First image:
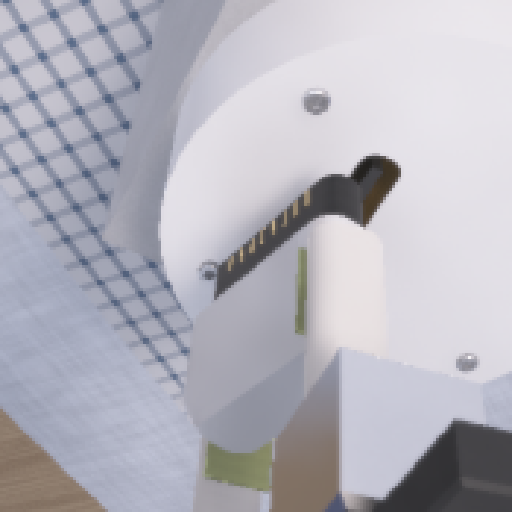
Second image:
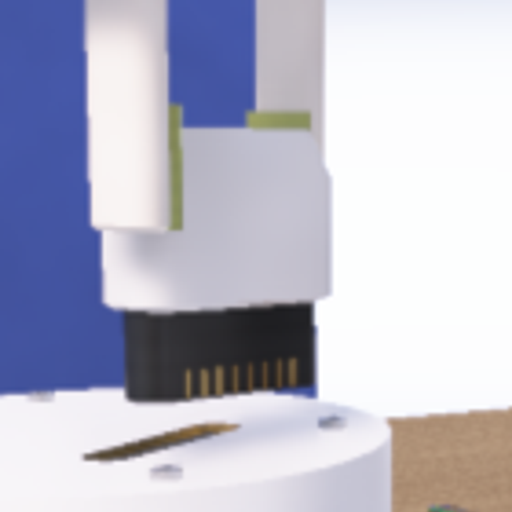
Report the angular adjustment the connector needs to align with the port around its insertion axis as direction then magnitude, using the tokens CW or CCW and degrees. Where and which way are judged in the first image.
CCW 14
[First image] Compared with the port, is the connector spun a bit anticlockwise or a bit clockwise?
clockwise
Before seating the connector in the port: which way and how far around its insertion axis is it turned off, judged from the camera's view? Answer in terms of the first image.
clockwise 14°
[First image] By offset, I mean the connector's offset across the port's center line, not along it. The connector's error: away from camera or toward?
Toward the camera.
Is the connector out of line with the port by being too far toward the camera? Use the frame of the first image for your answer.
Yes
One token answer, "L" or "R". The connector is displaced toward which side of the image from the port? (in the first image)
L
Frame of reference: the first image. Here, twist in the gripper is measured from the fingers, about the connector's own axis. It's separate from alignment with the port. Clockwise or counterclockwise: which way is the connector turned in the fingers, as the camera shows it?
clockwise
